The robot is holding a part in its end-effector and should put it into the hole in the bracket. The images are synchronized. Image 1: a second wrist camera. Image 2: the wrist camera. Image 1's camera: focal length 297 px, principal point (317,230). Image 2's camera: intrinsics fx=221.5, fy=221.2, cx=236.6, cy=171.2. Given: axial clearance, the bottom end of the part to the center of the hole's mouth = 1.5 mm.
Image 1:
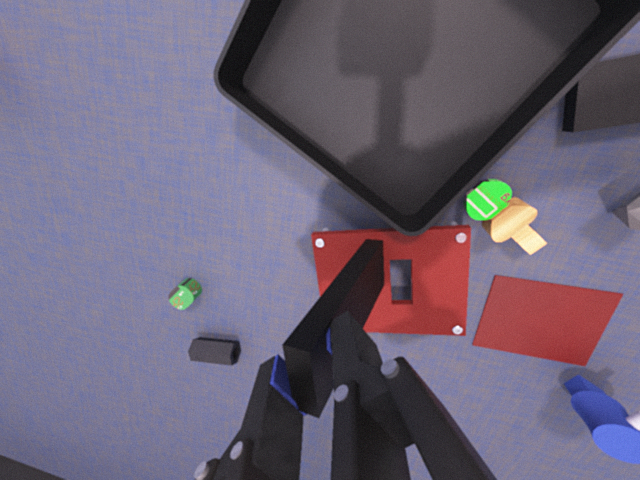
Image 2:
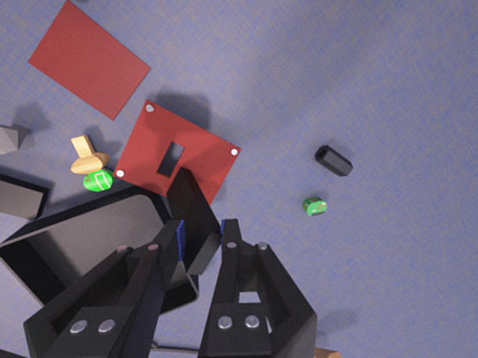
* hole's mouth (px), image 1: (401,283)
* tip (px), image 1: (375,262)
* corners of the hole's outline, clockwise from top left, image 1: (389,260), (411,259), (412,305), (391,304)
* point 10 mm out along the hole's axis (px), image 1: (401,291)
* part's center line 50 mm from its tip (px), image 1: (348,306)
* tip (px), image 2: (178,182)
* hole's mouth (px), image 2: (170,160)
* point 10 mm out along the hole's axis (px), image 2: (169,163)
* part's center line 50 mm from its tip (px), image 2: (189,210)
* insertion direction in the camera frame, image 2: [-0.19, -0.31, 0.93]
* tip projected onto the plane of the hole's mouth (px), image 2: (178,181)
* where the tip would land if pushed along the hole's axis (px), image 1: (375,260)
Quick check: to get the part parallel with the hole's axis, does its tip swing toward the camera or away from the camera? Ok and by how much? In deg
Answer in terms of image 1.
0°
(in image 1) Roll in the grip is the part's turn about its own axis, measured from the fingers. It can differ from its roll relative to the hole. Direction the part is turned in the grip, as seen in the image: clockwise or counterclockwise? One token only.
clockwise
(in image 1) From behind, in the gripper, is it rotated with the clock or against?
with
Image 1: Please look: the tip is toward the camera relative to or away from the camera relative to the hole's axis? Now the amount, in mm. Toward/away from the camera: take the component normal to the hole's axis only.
toward, 15.9 mm
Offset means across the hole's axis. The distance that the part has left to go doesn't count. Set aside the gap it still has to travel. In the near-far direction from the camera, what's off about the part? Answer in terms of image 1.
It's too near the camera.
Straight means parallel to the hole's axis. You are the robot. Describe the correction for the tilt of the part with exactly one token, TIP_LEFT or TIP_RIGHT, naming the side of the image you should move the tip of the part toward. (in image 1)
TIP_LEFT
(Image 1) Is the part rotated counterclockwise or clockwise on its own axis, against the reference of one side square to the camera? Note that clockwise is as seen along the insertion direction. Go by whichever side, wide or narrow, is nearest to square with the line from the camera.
counterclockwise
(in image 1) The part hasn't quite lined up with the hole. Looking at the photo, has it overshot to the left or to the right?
It has overshot to the left.
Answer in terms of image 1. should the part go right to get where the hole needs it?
yes
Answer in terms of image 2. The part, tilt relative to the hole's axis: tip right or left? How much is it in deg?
left, 13°
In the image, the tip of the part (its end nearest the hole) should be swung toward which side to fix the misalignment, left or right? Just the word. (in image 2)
right
